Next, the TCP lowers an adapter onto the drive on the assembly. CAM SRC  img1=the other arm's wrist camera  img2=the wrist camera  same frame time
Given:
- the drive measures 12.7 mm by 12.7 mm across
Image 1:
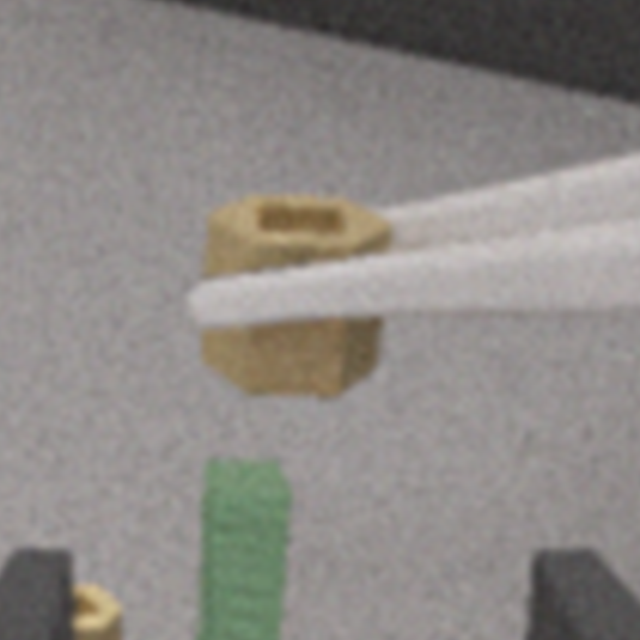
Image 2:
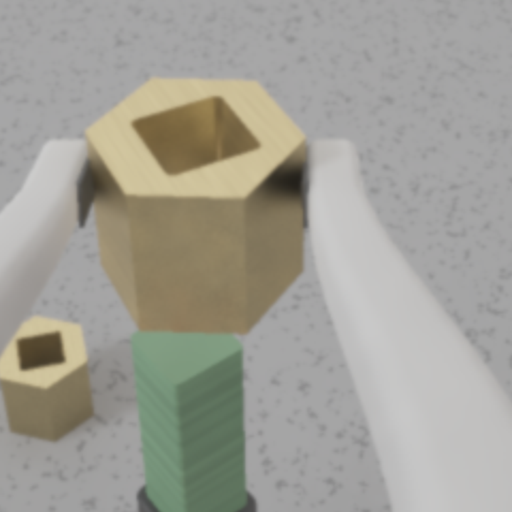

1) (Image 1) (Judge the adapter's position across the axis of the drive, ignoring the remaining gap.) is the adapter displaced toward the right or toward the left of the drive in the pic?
toward the right

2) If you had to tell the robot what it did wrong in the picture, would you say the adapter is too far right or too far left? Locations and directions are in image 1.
I'd say it's too far right.

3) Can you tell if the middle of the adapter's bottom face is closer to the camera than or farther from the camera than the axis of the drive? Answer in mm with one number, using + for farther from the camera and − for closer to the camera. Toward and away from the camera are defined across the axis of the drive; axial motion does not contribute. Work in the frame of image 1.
1.1

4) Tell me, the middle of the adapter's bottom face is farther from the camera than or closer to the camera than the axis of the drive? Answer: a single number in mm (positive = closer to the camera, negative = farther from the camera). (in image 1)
-1.1

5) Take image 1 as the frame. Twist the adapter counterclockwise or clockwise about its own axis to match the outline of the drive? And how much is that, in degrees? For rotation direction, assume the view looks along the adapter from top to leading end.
10° counterclockwise

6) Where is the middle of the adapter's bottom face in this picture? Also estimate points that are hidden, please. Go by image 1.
[289, 366]

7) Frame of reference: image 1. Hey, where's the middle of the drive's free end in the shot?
[247, 476]

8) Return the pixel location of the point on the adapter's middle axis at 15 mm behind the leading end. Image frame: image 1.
[296, 274]

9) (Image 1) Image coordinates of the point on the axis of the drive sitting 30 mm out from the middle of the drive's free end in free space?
[258, 301]

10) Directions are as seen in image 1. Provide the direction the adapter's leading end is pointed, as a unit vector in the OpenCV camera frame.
[-0.04, 0.84, 0.54]

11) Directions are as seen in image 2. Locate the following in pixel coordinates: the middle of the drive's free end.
[186, 341]

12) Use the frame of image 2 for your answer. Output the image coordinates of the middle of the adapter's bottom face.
[202, 269]

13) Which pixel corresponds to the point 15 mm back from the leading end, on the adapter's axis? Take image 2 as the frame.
[197, 186]

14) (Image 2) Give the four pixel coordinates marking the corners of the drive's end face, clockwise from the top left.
[128, 335], [196, 299], [245, 346], [175, 386]

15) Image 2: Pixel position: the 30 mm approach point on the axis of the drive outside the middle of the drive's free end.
[176, 188]

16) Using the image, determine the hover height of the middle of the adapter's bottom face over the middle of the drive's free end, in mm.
19.2

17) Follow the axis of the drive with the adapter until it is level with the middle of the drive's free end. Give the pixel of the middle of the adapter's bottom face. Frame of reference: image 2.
[206, 364]

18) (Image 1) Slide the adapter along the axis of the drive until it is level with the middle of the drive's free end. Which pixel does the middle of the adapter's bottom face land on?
[281, 475]
